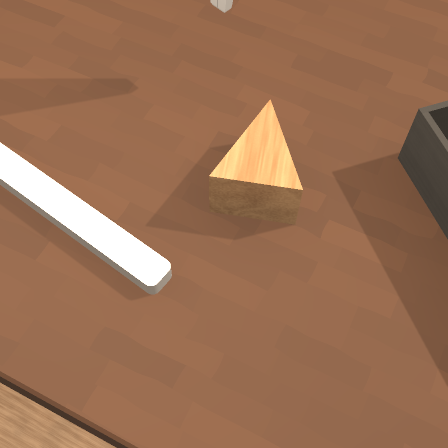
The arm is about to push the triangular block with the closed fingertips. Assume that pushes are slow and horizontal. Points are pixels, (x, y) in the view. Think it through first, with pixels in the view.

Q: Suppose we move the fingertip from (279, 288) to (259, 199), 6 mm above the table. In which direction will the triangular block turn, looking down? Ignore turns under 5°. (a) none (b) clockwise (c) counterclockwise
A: Center of mass: (258, 172)
Looking along the push, its line passes 1 mm left of the center of mass.
That leaves almost no lever to turn it.
Answer: a
